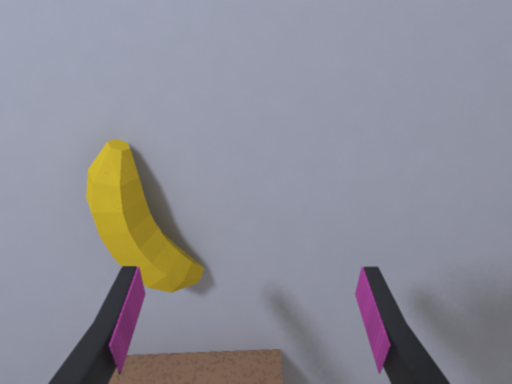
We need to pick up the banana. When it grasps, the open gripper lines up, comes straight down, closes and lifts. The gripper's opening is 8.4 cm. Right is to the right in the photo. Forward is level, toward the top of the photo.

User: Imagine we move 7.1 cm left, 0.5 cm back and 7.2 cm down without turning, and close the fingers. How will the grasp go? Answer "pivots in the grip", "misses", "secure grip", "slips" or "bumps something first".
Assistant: secure grip

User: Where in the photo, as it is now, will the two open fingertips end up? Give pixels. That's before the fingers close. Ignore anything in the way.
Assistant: [48, 190] and [199, 190]

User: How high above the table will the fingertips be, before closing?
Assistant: 0.8 cm
